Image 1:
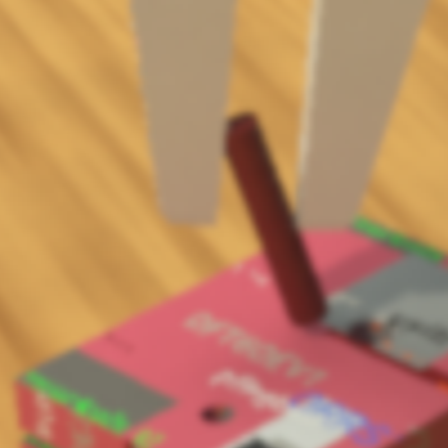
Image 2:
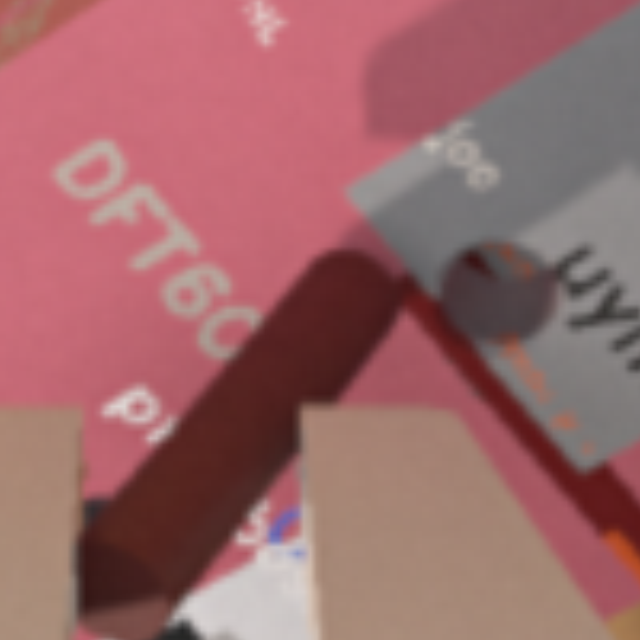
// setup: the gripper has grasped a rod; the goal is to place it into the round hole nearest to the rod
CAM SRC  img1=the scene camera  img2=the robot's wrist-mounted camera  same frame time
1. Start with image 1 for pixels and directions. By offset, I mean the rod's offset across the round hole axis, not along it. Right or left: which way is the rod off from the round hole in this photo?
It's off to the left.
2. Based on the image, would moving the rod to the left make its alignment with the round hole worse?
Yes
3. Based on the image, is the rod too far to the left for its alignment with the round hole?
Yes
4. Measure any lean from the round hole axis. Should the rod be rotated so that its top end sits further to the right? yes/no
yes
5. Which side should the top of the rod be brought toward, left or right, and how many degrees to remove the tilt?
Right, 15.6°
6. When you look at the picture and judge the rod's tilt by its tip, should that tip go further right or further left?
The tip should go further left.
